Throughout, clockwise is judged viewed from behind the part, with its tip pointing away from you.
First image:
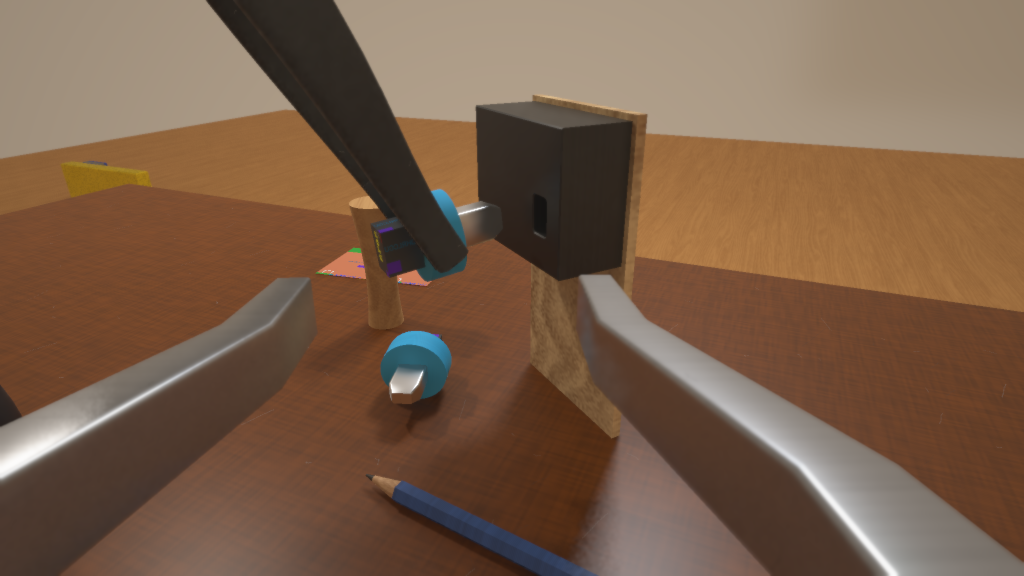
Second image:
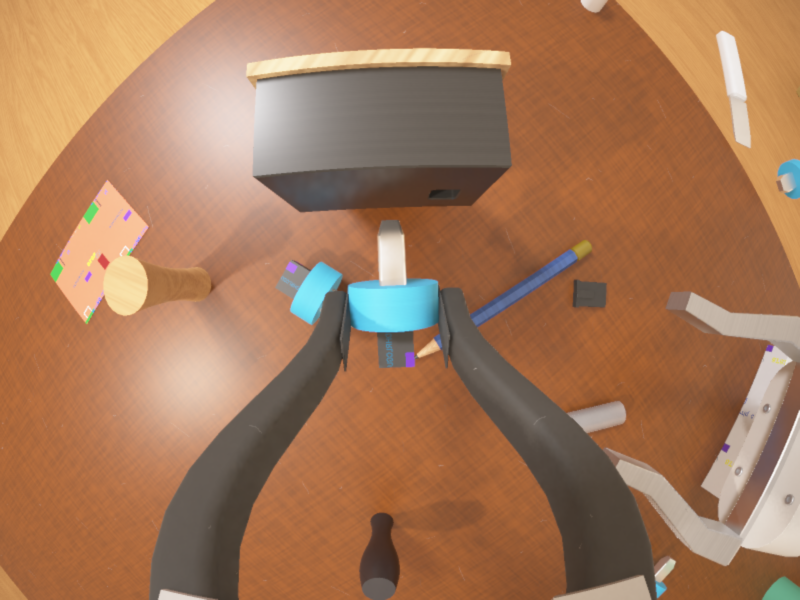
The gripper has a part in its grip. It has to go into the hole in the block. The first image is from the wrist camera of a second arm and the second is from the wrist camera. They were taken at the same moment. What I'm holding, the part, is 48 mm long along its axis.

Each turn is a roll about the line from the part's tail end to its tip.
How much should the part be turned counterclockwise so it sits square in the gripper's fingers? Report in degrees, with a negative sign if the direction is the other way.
0
